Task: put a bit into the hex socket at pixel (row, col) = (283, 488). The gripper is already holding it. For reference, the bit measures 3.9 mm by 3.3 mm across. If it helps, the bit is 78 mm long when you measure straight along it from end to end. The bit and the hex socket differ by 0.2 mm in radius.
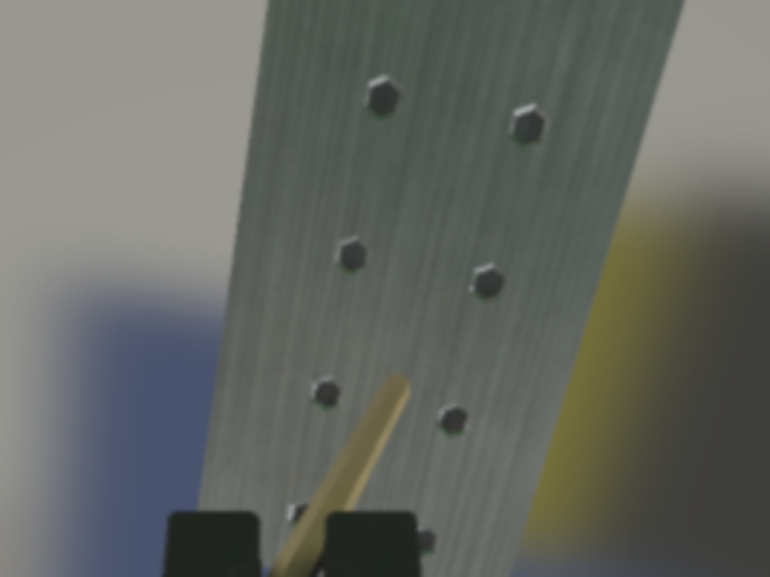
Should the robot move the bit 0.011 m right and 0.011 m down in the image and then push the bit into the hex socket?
Not yet. That move goes the wrong way. Swing the bit's back end 5° right, pivoting on its tip. Twist it 9° clockwise, as seen from its back end. Move the bit 0.011 m right and 0.011 m up in the image. Then push it straight in.
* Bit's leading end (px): [397, 386]
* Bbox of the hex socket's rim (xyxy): [473, 268, 503, 299]
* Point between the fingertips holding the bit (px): [292, 557]
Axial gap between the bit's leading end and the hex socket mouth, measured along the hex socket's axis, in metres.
Can't tell exactly when looking along the axis: roughly 0.000 to 0.013 m. A side view would settle it.
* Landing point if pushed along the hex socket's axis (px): [401, 365]
